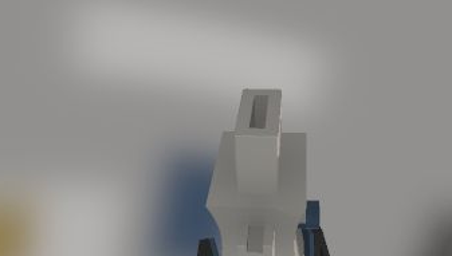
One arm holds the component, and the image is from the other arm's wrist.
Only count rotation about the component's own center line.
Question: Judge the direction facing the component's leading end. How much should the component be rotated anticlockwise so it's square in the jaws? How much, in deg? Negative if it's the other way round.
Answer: 19
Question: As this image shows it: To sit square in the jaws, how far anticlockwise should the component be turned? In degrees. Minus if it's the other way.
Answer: 19
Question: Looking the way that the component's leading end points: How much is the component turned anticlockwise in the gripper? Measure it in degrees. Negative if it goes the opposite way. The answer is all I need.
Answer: 19
